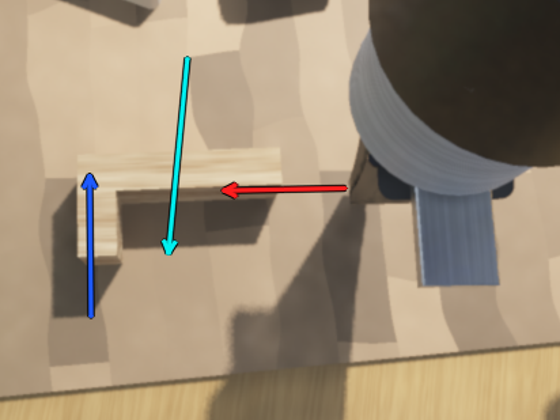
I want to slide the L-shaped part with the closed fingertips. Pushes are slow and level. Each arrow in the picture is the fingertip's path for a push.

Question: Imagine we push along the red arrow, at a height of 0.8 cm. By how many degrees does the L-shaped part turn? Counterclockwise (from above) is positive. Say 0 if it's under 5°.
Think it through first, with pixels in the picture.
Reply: The push goes from (344, 188) to (224, 190).
In the picture, it goes mostly left.
The center of mass is at (161, 189).
The push's line passes through the center of mass.
Pushing left, through the center of mass, slides it with almost no turn.
Answer: 0
